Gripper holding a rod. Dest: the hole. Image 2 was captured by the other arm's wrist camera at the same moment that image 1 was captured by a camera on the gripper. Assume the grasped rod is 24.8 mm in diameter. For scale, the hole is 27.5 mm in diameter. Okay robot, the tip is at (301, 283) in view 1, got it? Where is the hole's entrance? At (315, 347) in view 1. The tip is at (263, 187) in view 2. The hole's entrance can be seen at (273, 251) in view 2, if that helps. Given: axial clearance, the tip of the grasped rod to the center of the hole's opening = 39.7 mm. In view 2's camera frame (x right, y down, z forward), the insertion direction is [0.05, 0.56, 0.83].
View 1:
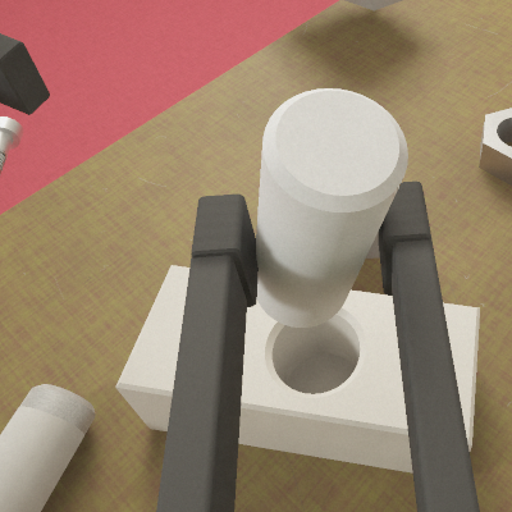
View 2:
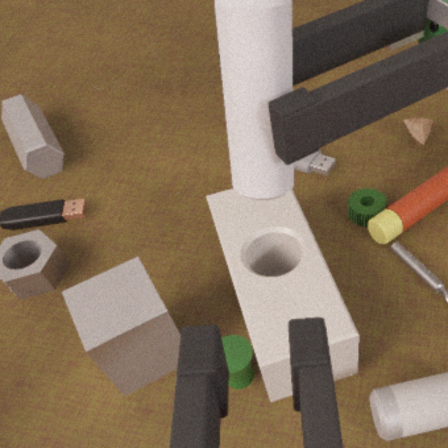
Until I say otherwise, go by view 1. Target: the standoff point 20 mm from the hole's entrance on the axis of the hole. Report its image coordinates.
(309, 316)
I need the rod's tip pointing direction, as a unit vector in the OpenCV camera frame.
[-0.20, 0.50, 0.84]
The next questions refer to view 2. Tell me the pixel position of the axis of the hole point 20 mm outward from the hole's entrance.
(267, 221)
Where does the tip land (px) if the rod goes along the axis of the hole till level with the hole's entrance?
(275, 250)
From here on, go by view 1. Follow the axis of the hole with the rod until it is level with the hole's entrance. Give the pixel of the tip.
(314, 350)
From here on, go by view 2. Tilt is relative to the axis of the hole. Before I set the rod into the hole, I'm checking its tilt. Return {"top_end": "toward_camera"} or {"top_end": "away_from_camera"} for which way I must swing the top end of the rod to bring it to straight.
{"top_end": "toward_camera"}
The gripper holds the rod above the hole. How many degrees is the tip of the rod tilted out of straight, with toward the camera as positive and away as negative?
+15°
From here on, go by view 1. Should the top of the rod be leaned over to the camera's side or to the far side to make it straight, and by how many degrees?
To the far side, 13 degrees.
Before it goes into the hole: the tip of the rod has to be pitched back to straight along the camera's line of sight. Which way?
Toward the lens
